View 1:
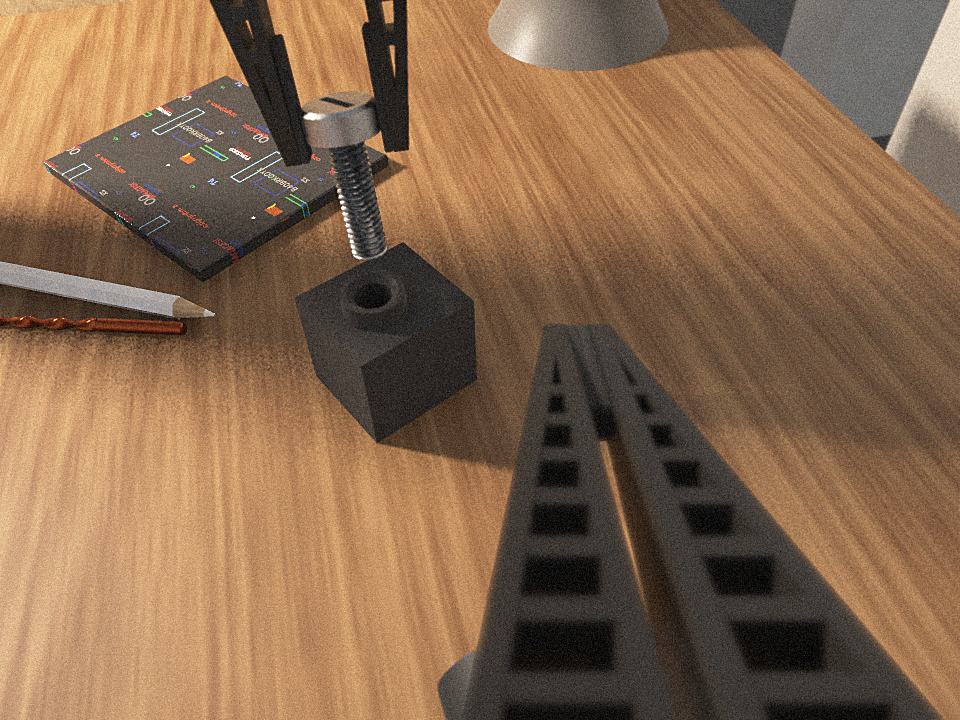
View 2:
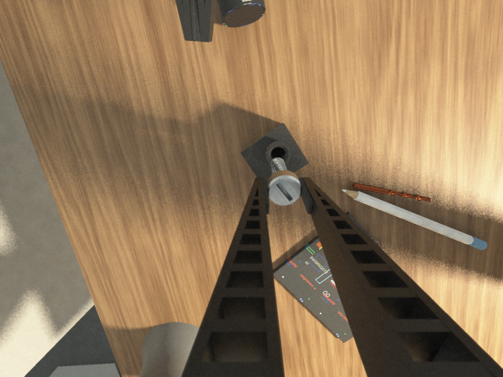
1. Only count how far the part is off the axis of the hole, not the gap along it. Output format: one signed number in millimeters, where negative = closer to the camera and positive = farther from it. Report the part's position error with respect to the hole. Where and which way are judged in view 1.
5.1
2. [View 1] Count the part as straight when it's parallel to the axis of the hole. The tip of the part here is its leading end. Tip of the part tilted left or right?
Right
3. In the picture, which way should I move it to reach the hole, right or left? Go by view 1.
left
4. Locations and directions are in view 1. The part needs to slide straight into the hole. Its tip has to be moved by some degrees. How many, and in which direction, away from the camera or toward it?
13 degrees, away from the camera.
